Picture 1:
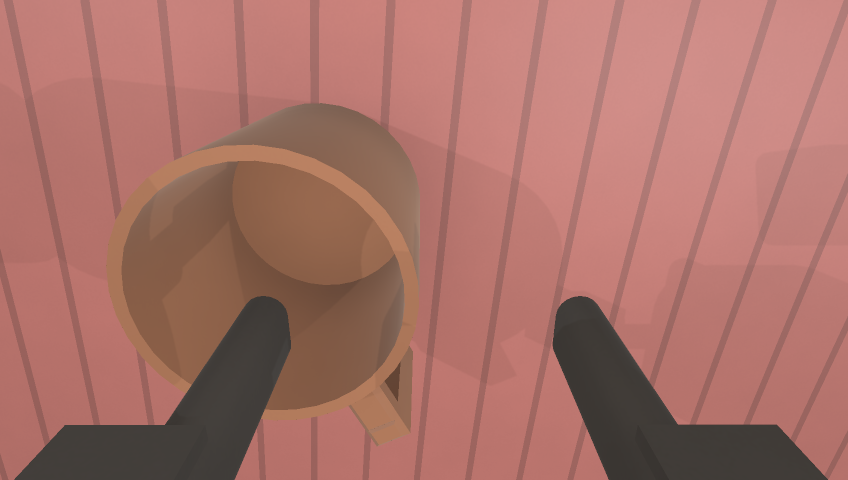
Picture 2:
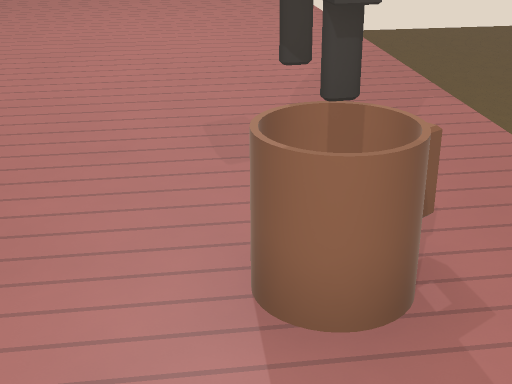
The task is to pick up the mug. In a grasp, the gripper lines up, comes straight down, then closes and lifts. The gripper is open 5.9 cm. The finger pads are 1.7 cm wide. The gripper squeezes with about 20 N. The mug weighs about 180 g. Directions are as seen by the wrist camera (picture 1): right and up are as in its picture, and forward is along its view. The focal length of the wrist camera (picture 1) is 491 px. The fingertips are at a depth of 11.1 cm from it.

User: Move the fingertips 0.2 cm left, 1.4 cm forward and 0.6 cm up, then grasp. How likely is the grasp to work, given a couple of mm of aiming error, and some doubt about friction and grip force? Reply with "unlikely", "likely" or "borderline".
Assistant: borderline
